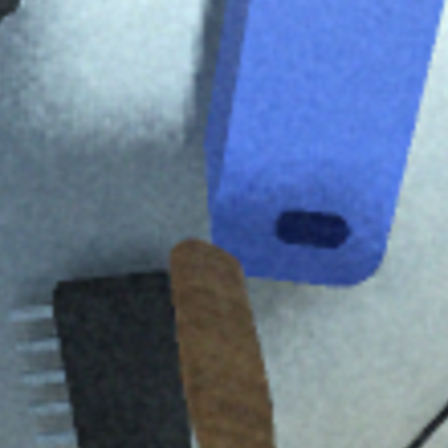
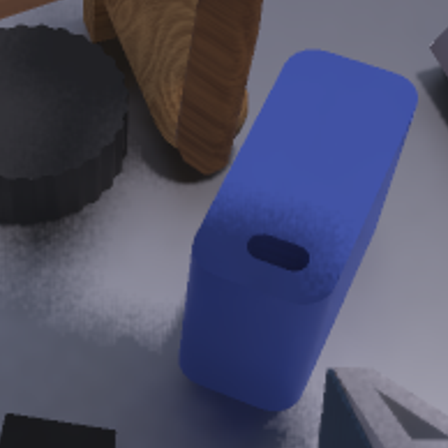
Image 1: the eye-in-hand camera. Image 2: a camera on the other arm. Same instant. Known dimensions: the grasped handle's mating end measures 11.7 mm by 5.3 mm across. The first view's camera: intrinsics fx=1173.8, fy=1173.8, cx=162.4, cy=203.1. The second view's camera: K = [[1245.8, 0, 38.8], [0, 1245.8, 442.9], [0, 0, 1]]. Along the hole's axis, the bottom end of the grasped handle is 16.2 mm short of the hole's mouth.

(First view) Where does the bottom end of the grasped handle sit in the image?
(203, 251)
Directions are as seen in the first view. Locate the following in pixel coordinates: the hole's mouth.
(311, 229)
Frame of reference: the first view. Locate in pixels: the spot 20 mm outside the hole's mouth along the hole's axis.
(326, 286)
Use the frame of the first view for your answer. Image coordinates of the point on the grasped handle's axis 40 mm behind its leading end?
(229, 402)
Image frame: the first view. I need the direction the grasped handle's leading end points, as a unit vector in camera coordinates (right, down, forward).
[-0.05, -0.43, 0.90]
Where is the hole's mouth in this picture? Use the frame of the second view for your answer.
(278, 252)
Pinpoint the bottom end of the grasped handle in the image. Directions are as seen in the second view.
(199, 162)
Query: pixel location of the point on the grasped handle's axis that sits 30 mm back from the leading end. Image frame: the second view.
(221, 50)
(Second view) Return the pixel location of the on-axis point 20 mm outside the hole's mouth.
(292, 188)
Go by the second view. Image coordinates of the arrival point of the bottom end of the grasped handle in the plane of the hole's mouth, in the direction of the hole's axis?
(192, 215)
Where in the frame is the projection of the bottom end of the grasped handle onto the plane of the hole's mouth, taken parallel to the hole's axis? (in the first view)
(201, 206)
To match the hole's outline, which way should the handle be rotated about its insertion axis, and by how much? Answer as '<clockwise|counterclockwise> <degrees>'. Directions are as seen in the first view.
counterclockwise 16
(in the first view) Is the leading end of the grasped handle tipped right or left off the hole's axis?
left
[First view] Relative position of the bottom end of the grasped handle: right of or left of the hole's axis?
left
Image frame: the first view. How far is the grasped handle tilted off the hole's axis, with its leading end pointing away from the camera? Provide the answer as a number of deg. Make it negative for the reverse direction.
-1
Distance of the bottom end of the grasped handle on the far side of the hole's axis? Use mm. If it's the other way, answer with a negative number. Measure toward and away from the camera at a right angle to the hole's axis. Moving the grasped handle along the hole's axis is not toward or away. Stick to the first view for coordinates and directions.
-7
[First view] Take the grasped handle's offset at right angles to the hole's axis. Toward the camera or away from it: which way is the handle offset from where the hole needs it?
Toward
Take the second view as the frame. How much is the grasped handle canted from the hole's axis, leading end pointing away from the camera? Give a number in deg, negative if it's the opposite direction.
1
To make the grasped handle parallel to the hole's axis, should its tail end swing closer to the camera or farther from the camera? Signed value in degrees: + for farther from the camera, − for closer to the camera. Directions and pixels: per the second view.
1
